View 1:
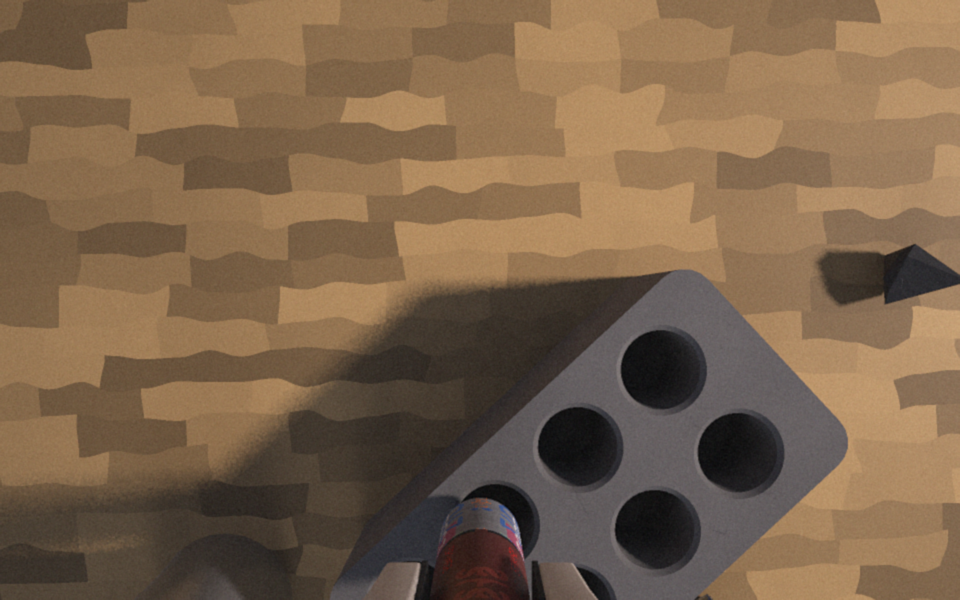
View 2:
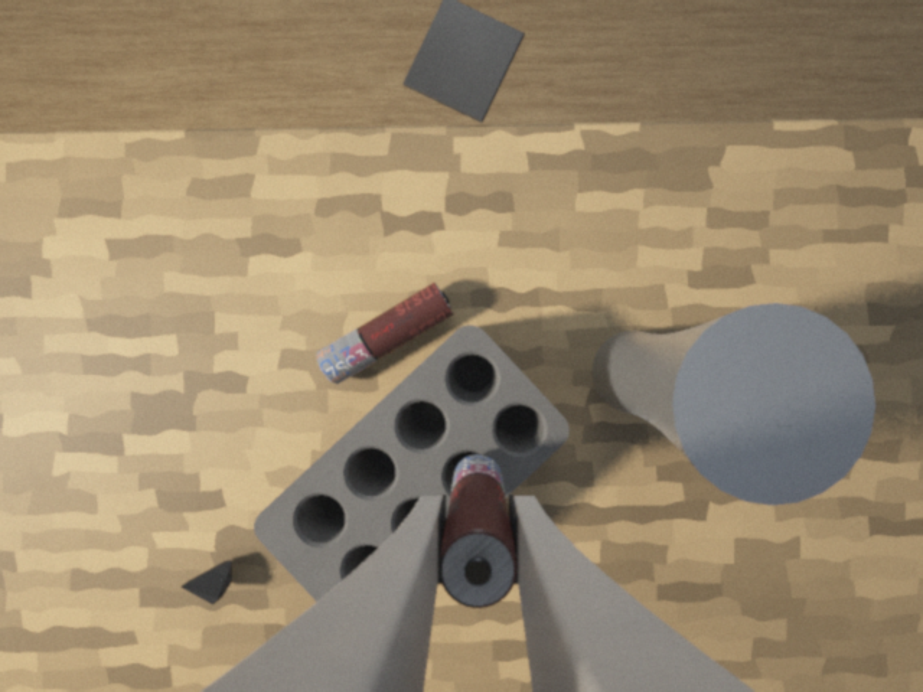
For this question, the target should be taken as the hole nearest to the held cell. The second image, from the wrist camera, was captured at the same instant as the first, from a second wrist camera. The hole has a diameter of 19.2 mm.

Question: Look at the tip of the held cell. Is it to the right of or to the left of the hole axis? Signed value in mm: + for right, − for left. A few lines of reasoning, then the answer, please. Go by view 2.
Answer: Tip at (477, 478), hole at (468, 476)
Gap along the axis ≈ 5.1 mm
Pushed straight in, it lands at (477, 473)
Its miss has a component of 8.9 px right
Scale that way ≈ 2.55 px/mm
Offset = 8.9 / 2.55 = 3.5 mm
Answer: 3.5
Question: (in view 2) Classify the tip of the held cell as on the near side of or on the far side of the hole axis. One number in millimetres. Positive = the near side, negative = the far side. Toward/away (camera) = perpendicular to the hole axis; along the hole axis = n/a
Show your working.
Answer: View 2: tip at (477, 478), hole at (468, 476)
View 1: tip at (479, 537), hole at (494, 525)
Let g be the gap along the axis, d the offset away from view 2's camera, and s the offset to the right in view 2
s ≈ 3.5 mm
In view 2 it looks 0.3 mm out along the axis: 0.31 g + 0.95 d - 0.03 s = 0.3
In view 1 it looks 2.4 mm out along the axis: 0.3 g - 0.95 d - 0.09 s = 2.4
Solving: g = 5.1 mm, d = -1.2 mm
Answer: 1.2
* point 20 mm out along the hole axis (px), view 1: (496, 555)
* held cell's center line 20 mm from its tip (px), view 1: (479, 569)
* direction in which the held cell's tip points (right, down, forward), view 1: [0.00, 0.00, 1.00]
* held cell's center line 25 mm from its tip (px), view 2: (477, 503)
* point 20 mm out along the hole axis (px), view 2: (467, 495)
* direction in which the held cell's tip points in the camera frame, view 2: [0.00, 0.00, 1.00]
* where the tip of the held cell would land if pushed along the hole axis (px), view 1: (479, 529)
